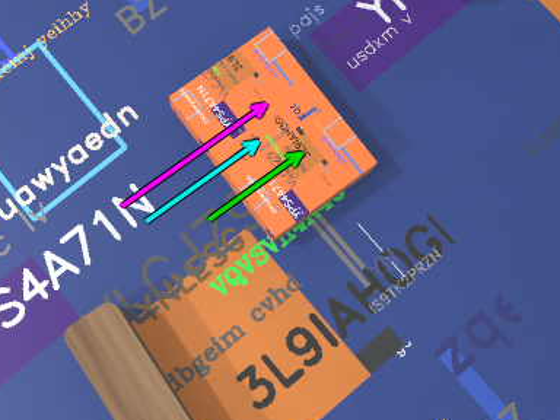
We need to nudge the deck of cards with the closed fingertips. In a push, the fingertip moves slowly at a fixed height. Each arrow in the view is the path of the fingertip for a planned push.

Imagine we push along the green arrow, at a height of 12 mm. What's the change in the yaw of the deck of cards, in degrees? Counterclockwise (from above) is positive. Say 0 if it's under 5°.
37
